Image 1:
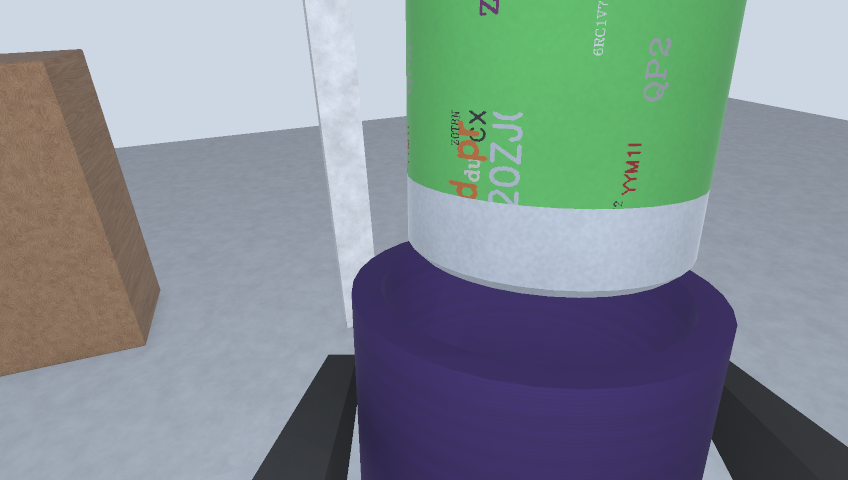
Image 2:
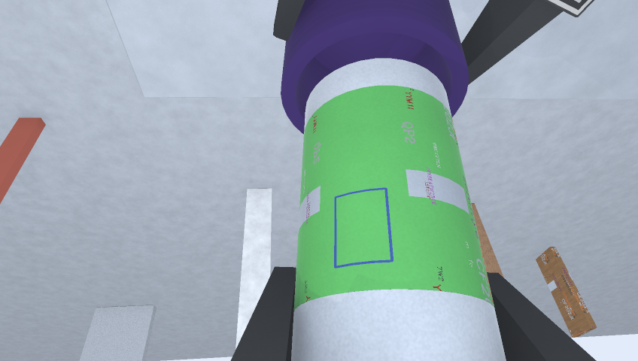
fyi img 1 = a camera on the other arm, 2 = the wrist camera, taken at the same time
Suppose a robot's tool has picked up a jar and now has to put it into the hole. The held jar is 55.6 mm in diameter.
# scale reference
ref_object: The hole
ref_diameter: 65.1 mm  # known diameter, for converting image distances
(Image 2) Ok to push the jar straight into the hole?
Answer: Yes. It's lined up and straight, so guide it straight in.
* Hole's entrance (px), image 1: (530, 281)
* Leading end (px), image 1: (542, 243)
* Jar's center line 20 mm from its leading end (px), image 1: (551, 145)
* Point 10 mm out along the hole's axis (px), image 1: (533, 237)
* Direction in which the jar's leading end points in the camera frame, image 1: [0.00, 0.95, 0.32]
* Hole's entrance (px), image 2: (372, 98)
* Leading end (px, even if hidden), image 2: (374, 110)
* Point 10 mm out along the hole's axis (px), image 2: (373, 116)
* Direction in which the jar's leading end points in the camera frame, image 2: [0.02, -0.85, 0.53]
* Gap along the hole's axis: 9.8 mm
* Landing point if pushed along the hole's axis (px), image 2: (373, 93)
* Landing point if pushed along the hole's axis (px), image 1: (539, 287)

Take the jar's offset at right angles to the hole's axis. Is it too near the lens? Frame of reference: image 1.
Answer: Yes
